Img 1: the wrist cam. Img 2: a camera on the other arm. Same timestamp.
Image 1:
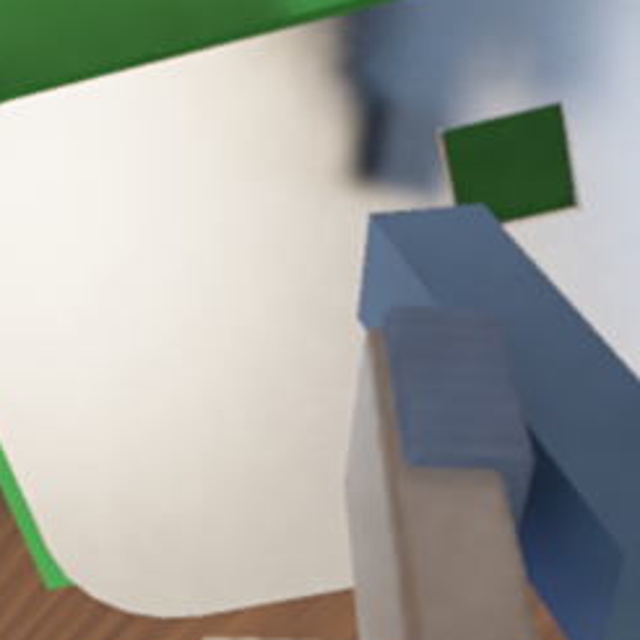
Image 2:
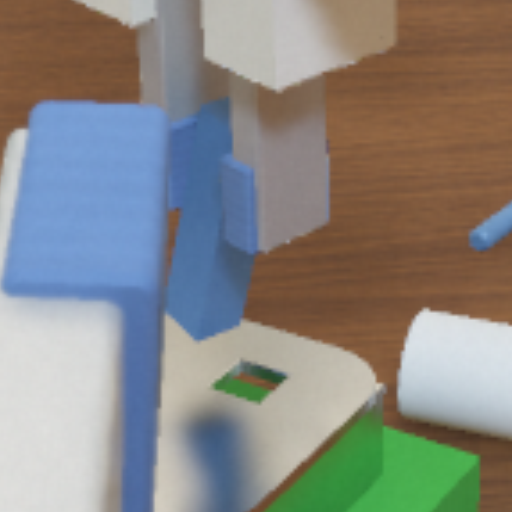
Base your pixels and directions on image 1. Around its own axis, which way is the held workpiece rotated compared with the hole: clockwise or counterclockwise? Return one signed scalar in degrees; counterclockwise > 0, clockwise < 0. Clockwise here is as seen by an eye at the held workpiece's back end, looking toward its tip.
-18
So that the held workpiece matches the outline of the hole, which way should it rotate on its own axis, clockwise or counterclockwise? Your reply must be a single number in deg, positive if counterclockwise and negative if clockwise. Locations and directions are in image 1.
18
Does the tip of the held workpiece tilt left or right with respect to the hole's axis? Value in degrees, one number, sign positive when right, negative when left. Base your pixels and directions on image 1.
-15
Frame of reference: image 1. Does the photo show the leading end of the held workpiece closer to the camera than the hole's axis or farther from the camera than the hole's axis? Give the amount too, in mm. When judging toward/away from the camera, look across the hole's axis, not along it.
0 mm
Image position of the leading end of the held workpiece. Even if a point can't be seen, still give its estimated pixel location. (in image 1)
(418, 261)
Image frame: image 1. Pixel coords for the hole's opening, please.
(510, 171)
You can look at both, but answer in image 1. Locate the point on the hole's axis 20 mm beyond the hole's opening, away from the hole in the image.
(547, 285)
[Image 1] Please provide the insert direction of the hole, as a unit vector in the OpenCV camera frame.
[0.04, -0.59, 0.81]
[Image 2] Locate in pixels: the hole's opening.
(248, 380)
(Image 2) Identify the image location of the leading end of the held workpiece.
(201, 317)
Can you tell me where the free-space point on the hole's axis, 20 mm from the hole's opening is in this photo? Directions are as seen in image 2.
(246, 285)
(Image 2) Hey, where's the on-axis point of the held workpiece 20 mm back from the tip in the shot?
(218, 232)
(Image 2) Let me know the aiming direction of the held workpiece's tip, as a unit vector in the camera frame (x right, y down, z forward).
[-0.15, 0.78, 0.61]
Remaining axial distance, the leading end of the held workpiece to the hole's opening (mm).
11 mm
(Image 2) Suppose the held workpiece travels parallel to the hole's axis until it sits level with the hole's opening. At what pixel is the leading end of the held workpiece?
(203, 368)
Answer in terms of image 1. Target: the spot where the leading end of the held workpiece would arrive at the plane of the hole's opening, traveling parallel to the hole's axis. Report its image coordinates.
(406, 201)
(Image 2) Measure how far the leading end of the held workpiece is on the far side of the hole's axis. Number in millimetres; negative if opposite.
5
